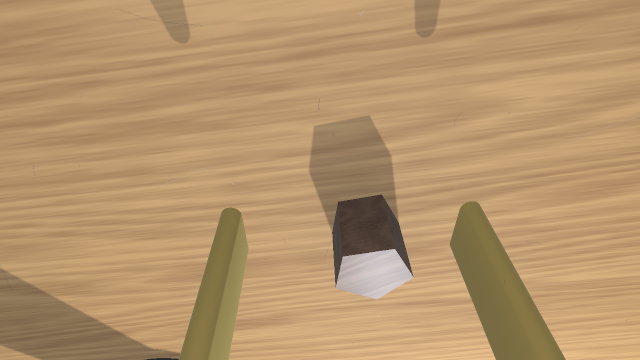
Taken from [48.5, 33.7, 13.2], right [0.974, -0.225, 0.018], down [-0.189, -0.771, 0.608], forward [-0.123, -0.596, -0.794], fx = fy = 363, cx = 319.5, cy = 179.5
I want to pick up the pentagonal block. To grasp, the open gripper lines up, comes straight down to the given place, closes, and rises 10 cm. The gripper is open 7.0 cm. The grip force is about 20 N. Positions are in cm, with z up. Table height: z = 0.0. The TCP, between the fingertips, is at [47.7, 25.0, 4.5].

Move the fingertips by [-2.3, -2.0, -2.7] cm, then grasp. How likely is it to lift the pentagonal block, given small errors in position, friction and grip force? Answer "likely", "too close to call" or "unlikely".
unlikely

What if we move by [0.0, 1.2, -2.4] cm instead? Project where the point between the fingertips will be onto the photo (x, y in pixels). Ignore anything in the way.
[338, 158]

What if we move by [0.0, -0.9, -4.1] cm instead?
[345, 174]

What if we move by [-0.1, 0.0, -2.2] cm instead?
[343, 187]

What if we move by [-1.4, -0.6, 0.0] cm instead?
[314, 247]
